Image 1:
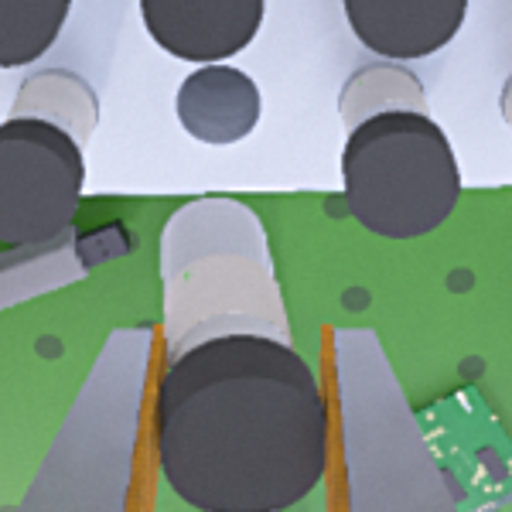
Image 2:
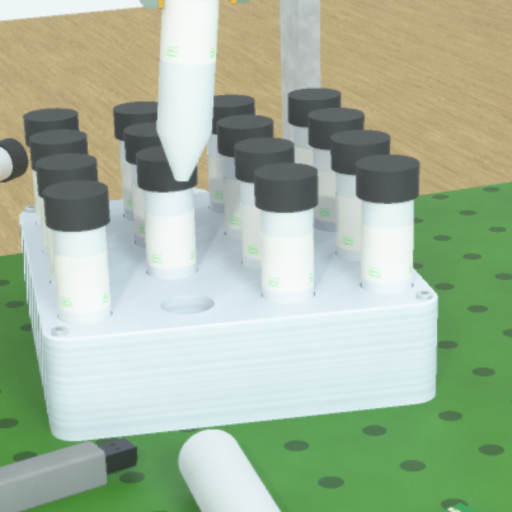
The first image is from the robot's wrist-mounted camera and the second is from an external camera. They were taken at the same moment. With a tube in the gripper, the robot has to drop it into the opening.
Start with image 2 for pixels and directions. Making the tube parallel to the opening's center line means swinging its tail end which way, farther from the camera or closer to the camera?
Closer
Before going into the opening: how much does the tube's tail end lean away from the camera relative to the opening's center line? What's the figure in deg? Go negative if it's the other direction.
4
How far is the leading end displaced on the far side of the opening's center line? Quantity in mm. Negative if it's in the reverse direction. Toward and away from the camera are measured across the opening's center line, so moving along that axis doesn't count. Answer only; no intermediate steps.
-3.3
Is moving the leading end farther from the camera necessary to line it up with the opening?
Yes
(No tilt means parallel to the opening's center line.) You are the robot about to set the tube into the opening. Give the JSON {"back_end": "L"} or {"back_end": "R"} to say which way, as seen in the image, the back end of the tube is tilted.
{"back_end": "R"}
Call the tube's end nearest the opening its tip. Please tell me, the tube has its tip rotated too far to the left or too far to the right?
Too far to the left.
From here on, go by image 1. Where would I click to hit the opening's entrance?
(218,105)
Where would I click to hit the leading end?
(208,209)
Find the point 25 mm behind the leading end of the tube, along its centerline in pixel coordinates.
(217,268)
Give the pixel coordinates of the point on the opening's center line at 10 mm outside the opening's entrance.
(216,122)
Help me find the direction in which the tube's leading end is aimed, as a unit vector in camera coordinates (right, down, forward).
[-0.11, -0.30, 0.95]
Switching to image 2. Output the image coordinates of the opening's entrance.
(187,304)
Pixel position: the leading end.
(181,179)
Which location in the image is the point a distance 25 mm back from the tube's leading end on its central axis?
(185,103)
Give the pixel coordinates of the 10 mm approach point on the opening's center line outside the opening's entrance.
(186,276)
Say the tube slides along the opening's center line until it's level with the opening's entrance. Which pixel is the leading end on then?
(187,307)
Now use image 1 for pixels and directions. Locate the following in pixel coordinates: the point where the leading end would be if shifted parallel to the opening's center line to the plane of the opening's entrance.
(217,119)
